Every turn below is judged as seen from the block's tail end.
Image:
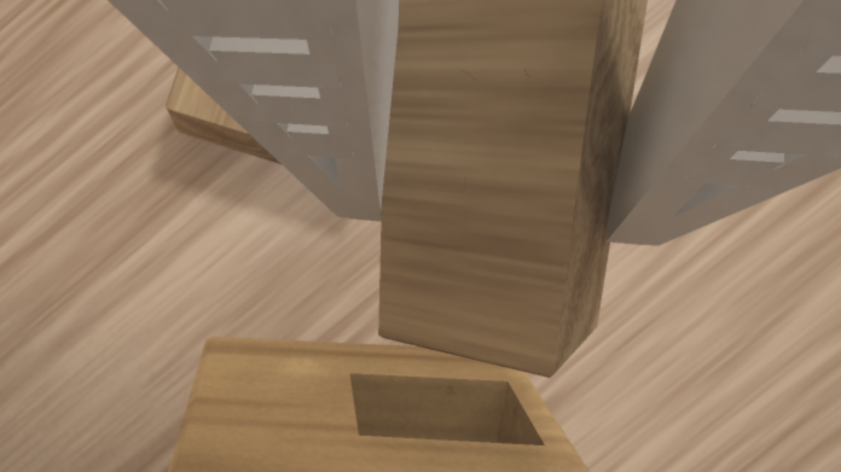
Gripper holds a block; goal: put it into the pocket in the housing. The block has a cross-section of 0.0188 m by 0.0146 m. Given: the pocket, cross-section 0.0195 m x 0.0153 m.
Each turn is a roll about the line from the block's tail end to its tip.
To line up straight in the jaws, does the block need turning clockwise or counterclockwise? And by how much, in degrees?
counterclockwise, 23°
